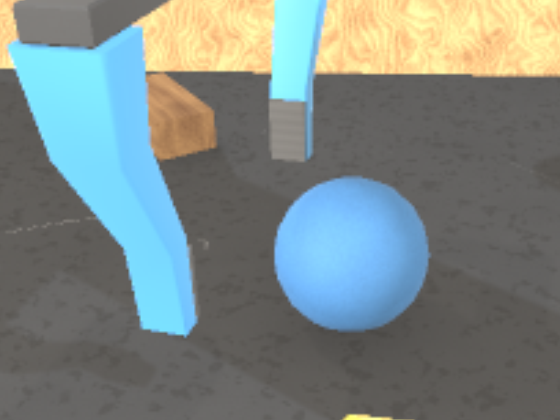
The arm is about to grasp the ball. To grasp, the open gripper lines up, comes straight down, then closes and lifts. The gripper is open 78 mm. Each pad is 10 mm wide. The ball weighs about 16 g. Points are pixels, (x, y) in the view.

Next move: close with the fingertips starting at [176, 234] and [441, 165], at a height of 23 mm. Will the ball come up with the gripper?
No.
